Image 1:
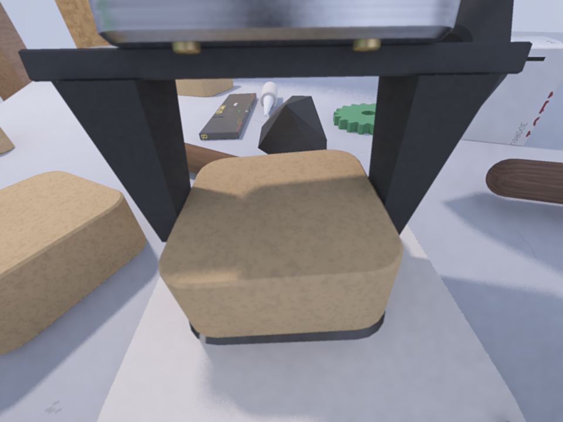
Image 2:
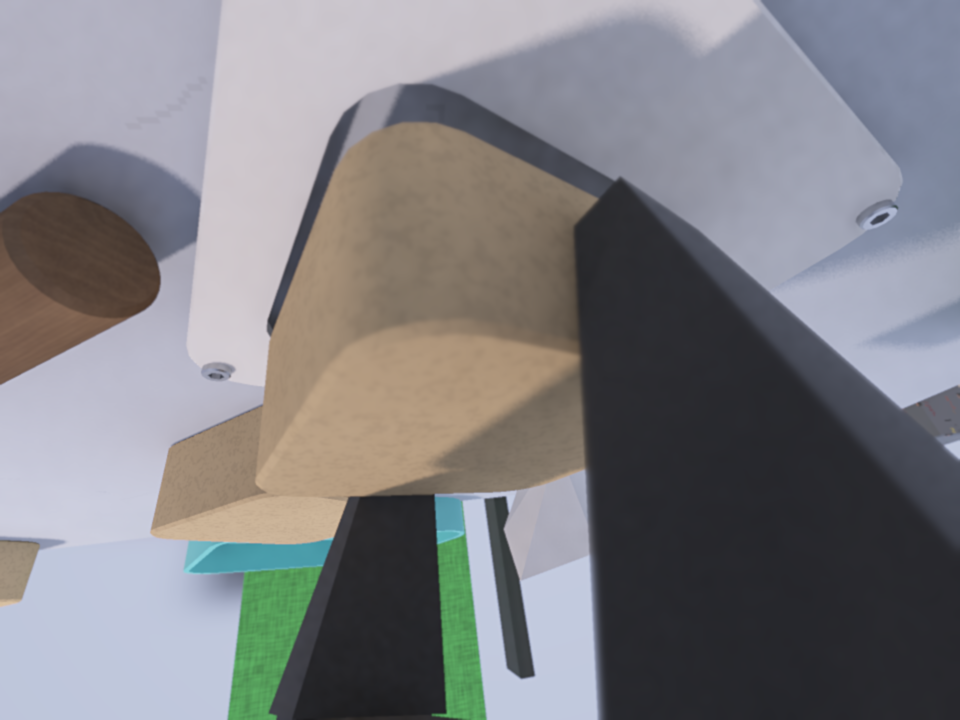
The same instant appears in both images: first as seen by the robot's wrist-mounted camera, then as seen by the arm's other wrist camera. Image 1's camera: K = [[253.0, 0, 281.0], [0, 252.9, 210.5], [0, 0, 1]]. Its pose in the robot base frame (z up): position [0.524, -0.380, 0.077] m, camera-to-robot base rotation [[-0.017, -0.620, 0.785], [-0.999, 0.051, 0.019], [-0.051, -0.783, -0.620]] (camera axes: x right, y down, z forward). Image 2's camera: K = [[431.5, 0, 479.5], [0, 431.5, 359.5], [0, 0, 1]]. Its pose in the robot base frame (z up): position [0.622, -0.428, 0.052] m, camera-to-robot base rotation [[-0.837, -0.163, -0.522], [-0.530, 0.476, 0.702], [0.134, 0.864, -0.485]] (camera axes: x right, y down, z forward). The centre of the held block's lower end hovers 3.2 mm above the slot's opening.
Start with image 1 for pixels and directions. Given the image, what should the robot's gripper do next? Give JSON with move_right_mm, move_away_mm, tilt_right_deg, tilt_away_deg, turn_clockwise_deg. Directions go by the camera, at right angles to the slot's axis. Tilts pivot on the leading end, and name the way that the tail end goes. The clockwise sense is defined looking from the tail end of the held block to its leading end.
{"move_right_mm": 0.0, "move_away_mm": -0.1, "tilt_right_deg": 2, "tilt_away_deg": 1, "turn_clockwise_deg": 0}
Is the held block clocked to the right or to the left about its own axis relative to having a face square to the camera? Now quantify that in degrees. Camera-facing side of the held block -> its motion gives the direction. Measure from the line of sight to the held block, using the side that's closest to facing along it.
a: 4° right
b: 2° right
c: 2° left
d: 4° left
d
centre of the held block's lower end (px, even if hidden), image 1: (284, 252)
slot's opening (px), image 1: (284, 258)
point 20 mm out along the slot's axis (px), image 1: (281, 216)
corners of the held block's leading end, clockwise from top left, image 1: (219, 209), (346, 199), (391, 326), (185, 337)
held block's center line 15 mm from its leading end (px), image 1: (280, 221)
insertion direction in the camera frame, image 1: [0.05, 0.78, 0.62]
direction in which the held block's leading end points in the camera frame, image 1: [0.08, 0.77, 0.64]
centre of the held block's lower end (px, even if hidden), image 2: (472, 313)
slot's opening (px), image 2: (470, 298)
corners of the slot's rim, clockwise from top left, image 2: (362, 38), (716, 237), (508, 391), (256, 351)
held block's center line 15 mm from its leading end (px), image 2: (484, 392)
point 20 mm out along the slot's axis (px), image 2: (485, 401)
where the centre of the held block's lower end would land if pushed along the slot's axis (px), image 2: (469, 298)
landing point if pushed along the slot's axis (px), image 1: (284, 258)
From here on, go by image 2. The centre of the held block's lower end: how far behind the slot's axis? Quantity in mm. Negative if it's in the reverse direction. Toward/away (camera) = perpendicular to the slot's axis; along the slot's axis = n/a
0
